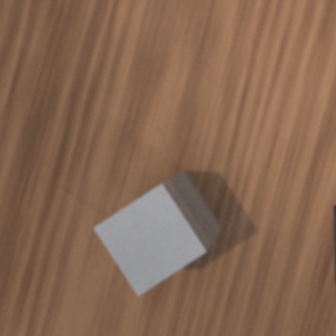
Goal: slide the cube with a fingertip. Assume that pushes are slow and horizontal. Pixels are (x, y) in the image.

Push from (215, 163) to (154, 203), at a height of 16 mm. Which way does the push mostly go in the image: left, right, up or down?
left

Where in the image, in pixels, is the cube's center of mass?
(163, 228)

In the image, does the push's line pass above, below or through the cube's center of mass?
Above it

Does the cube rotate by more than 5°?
Yes
